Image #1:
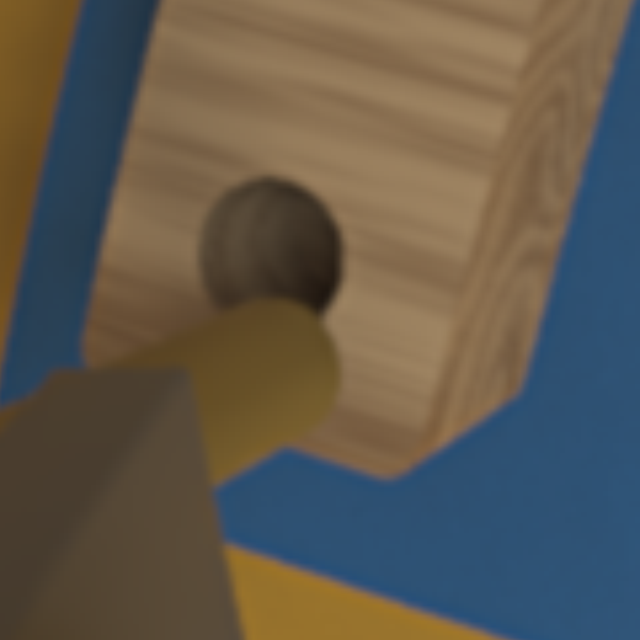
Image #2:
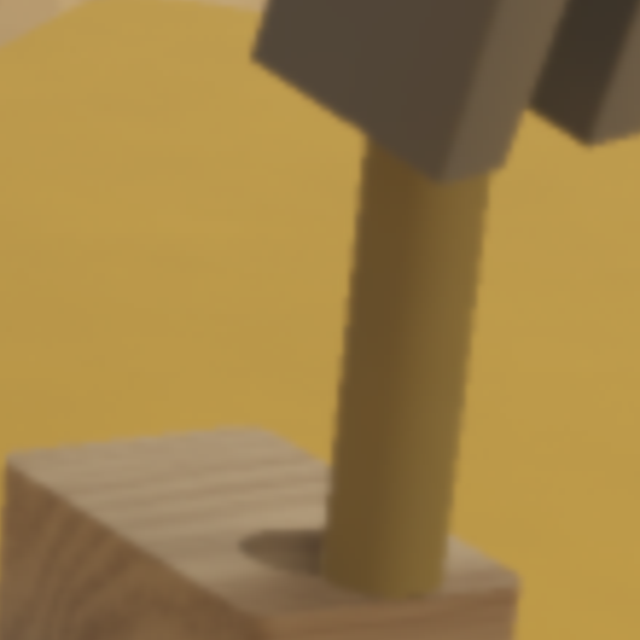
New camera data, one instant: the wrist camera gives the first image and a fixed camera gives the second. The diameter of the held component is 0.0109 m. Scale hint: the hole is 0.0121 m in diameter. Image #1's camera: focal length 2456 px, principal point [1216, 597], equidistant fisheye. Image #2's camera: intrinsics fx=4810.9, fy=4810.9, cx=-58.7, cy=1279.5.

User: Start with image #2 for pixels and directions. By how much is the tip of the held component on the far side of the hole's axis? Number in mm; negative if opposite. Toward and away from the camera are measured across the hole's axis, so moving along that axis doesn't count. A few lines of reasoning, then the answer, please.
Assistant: Image #2: tip at [381, 575], hole at [307, 551]
Image #1: tip at [275, 369], hole at [270, 257]
Let g be the gap along the axis, d the offset away from image #2's camera, and s the offset to the right in image #2
s ≈ 6.7 mm
In image #2 it looks -1.4 mm out along the axis: 0.95 g + 0.33 d = -1.4
In image #1 it looks 2.5 mm out along the axis: 0.4 g - 0.87 d - 0.3 s = 2.5
Solving: g = 0.3 mm, d = -5.1 mm
=> -5.1
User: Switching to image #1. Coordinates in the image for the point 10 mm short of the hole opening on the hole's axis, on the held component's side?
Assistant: [218, 277]
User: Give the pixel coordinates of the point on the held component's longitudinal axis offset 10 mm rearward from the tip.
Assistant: [221, 395]
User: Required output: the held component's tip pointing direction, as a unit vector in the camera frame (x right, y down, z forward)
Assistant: [0.03, -0.27, 0.96]
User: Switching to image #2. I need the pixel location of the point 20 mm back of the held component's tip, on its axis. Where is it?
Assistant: [405, 354]
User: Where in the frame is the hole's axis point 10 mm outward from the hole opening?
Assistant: [319, 442]
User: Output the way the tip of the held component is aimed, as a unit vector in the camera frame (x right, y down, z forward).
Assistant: [-0.06, 0.87, 0.49]
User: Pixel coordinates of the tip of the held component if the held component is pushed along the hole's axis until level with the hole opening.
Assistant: [381, 578]
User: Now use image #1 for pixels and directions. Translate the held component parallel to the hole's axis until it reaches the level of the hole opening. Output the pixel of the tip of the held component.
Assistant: [276, 368]
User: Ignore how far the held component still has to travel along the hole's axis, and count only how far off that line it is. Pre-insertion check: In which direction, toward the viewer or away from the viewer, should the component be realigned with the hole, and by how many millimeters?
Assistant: Toward the viewer, 3.0 mm
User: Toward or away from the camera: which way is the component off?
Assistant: Away from the camera
